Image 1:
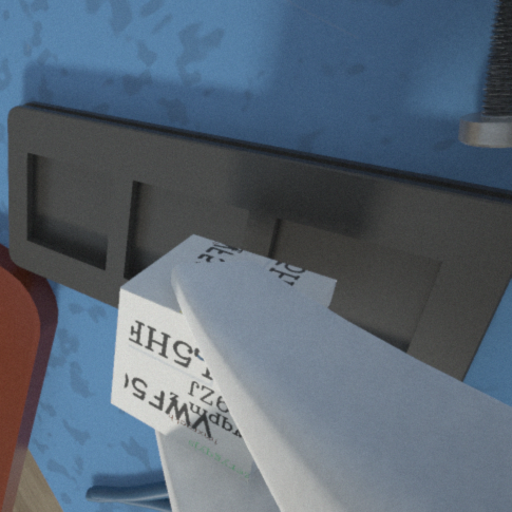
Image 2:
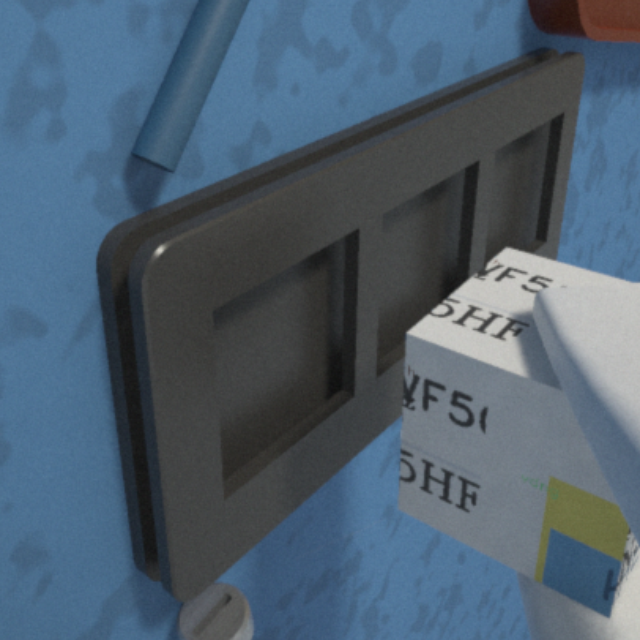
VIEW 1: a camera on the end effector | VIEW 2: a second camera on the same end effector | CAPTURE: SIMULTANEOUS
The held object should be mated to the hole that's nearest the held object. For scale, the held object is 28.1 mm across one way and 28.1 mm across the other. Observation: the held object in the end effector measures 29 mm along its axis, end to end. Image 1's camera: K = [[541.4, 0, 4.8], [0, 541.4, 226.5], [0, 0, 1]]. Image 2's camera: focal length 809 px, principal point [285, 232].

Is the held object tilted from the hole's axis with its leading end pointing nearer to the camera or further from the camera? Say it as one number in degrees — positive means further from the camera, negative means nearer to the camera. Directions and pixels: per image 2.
-1
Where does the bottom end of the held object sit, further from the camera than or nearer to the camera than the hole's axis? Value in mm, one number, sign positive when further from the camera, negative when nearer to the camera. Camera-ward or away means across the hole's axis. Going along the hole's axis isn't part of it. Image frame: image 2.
10
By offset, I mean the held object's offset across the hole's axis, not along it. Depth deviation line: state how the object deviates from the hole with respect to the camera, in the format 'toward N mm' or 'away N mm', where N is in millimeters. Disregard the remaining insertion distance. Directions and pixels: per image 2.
away 10 mm
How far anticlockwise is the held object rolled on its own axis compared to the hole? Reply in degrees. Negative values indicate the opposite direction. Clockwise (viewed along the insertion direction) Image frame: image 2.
0
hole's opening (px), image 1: [334, 299]
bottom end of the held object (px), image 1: [247, 313]
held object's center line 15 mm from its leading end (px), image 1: [215, 346]
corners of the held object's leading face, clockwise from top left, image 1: [193, 234], [337, 279], [303, 395], [178, 338]
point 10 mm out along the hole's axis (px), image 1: [321, 319]
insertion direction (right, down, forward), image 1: [0.67, -0.34, 0.67]
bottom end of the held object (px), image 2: [453, 373]
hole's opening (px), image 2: [294, 359]
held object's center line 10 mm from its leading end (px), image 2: [520, 400]
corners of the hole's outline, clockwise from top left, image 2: [212, 310], [359, 227], [354, 396], [224, 500]
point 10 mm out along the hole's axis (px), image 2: [350, 386]
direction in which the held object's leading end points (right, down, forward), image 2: [-0.78, -0.25, 0.57]
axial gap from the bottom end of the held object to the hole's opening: 19 mm
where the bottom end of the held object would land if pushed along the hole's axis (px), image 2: [345, 327]
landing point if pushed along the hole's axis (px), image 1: [276, 277]
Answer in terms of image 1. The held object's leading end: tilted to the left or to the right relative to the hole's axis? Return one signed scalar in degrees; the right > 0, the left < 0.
2
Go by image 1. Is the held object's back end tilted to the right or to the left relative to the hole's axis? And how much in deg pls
2° left
